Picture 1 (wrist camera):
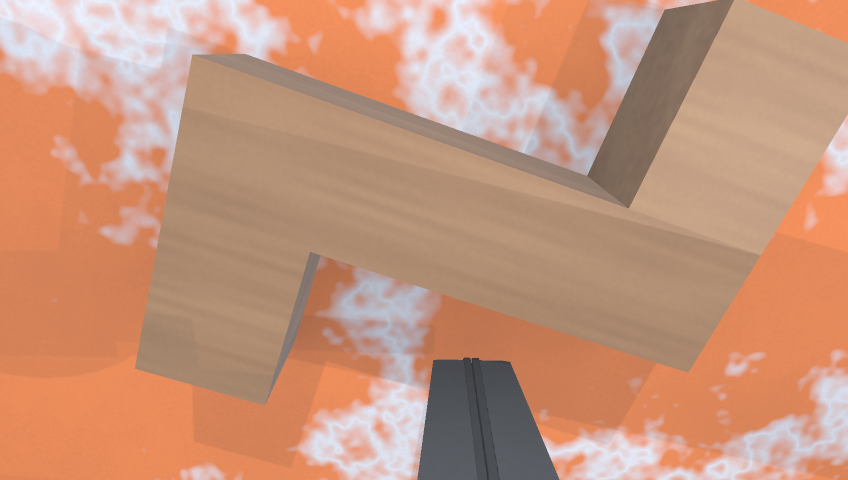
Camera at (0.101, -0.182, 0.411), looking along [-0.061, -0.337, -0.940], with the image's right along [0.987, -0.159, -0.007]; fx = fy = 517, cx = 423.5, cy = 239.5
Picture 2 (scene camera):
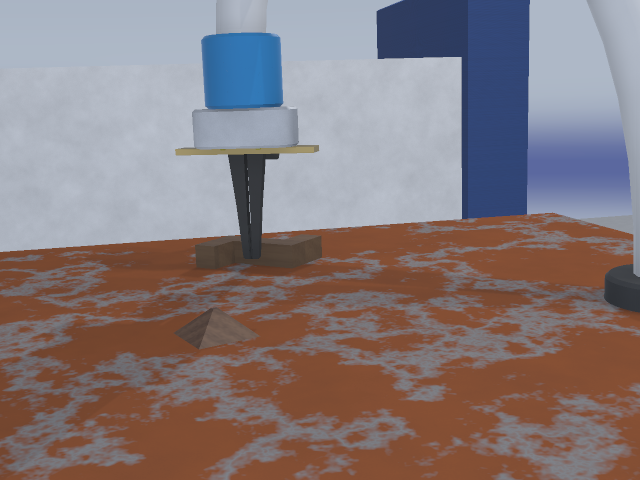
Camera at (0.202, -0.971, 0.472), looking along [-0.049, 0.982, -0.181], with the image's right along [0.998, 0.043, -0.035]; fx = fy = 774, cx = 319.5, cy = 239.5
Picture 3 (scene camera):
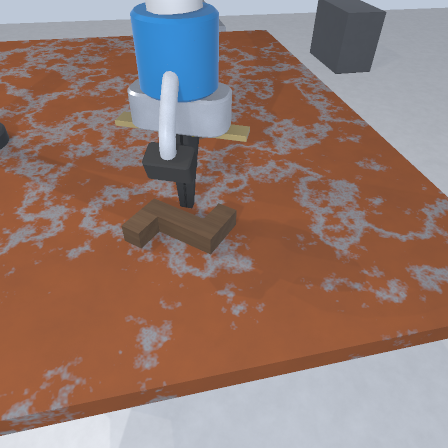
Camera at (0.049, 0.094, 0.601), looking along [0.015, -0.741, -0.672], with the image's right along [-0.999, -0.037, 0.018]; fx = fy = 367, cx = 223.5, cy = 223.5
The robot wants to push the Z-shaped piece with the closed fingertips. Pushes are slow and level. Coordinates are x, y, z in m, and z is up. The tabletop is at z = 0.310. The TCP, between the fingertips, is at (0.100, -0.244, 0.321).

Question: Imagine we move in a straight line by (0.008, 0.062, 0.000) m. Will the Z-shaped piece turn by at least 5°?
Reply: Yes.
